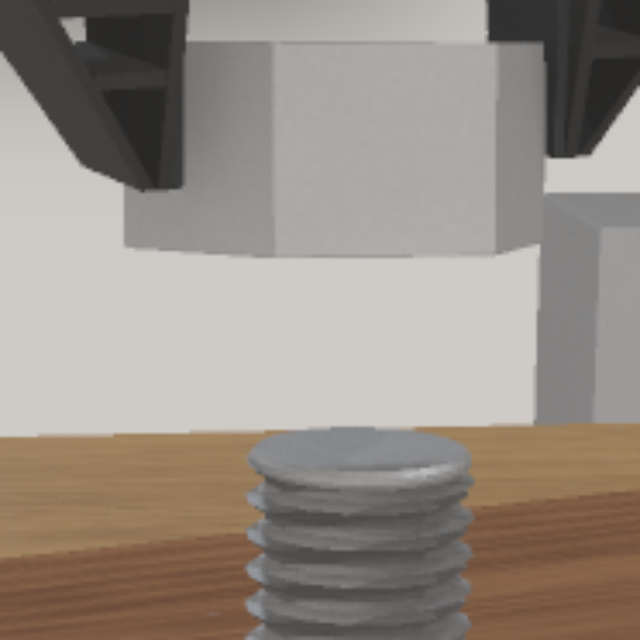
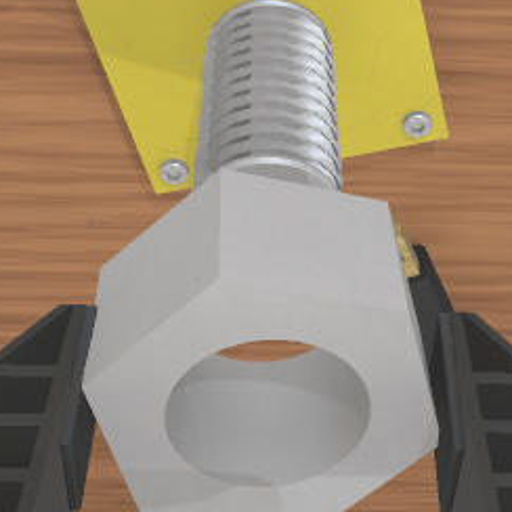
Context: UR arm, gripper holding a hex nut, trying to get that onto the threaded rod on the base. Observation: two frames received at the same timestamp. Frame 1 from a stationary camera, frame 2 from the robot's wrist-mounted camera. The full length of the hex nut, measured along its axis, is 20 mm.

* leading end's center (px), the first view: (337, 245)
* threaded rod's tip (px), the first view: (361, 448)
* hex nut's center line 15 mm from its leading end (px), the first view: (337, 96)
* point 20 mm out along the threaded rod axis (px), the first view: (364, 254)
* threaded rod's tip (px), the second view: (267, 217)
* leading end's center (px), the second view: (264, 295)
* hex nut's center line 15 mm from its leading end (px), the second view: (267, 381)
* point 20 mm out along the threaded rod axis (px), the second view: (266, 320)
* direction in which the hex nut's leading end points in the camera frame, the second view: [-0.09, -0.46, 0.88]
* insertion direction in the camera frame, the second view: [-0.05, -0.54, 0.84]
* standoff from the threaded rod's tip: 20.2 mm
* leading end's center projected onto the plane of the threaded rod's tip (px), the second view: (266, 192)
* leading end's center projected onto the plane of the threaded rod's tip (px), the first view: (334, 439)
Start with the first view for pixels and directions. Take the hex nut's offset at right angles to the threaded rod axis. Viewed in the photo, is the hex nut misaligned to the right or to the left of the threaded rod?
Left
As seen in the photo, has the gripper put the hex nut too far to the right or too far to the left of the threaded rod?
It has put it too far to the left.
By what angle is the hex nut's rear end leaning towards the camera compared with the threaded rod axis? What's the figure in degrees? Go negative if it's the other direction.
-5
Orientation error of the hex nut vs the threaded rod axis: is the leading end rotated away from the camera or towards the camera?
towards
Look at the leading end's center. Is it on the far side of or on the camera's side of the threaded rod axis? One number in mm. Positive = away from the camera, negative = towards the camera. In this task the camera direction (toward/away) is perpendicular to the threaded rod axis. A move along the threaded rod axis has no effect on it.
+4.3
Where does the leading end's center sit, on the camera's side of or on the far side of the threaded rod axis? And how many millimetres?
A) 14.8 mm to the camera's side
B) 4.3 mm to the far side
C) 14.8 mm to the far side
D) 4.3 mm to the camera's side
B
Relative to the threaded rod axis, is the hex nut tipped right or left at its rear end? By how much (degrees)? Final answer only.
1 deg left
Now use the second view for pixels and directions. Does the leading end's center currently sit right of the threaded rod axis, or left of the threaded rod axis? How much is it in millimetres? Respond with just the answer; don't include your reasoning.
0.3 mm left
